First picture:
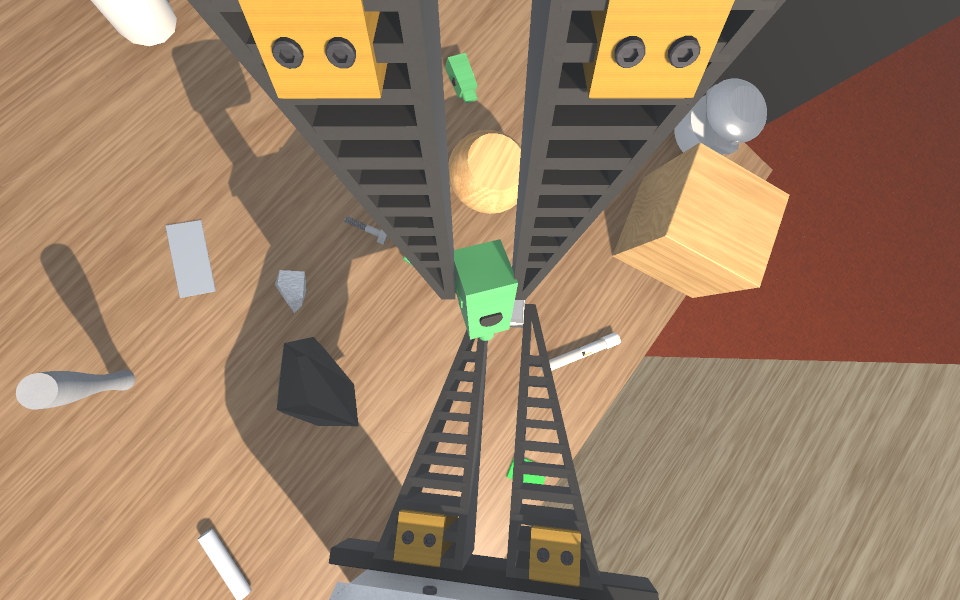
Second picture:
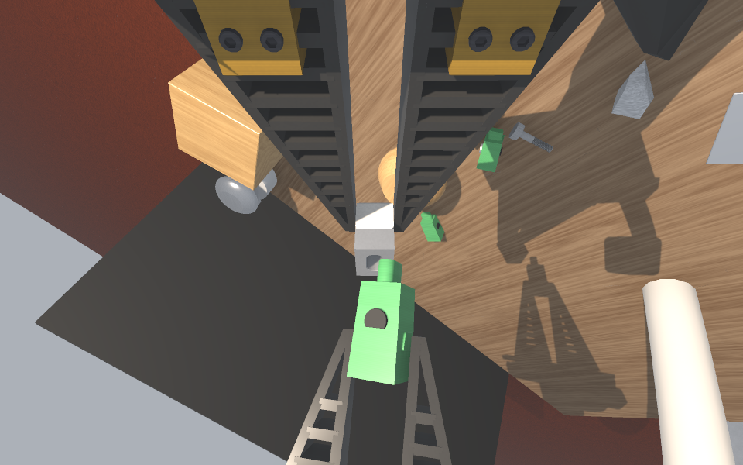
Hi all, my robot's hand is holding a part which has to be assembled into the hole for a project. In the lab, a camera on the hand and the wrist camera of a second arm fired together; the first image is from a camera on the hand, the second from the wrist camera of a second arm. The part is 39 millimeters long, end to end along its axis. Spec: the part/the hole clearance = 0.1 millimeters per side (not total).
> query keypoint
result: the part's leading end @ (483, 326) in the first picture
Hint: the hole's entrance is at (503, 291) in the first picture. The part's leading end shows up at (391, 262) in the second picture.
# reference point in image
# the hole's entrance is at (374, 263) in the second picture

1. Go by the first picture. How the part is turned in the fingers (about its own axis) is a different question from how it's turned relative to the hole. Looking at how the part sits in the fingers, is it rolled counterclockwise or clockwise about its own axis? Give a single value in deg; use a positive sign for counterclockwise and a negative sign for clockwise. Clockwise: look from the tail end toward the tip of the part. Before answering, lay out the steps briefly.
Across its tip, its midline runs from (476, 328) to (490, 325)
Square in the fingers, that would run from (475, 326) to (490, 327)
So it's rolled about 17° counterclockwise
=> 17
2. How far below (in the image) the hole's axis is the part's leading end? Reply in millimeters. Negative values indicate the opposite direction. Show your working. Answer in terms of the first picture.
Tip at (483, 326), hole at (503, 291)
Gap along the axis ≈ 8.6 mm
Pushed straight in, it lands at (486, 330)
Its miss has a component of 38.5 px down in the image
Scale that way ≈ 2.5 px/mm
Offset = 38.5 / 2.5 = 15.4 mm
=> 15.4
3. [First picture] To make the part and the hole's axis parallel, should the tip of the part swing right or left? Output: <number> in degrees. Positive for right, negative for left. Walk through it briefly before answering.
Tip at (483, 326)
30 mm back along its center line: (483, 282)
If it were straight, that would be at (471, 312)
The difference has a component of 11.6 px right
At about 3.12 px/mm, that's 11.6 / 3.12 = 3.7 mm
Its tail end leans asin(3.7 / 30) = 7° that way, so its tip points left
=> 7
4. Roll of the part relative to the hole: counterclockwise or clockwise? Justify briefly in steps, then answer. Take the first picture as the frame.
Across its tip, its midline runs from (476, 328) to (490, 325)
Matched to the hole, that would run from (476, 326) to (490, 327)
So it's rolled about 22° counterclockwise
=> Counterclockwise
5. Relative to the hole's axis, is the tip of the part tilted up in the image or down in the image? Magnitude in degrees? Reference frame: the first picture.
Down, 20 degrees
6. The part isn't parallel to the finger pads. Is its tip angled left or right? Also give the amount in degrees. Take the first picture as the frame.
0 degrees
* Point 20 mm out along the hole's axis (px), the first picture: (499, 278)
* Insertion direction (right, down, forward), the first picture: [0.14, 0.21, 0.97]
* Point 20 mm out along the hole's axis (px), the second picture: (374, 309)
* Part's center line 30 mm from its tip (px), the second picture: (382, 350)
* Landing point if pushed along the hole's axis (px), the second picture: (390, 241)
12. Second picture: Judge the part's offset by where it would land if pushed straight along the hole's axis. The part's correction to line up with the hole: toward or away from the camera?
Away
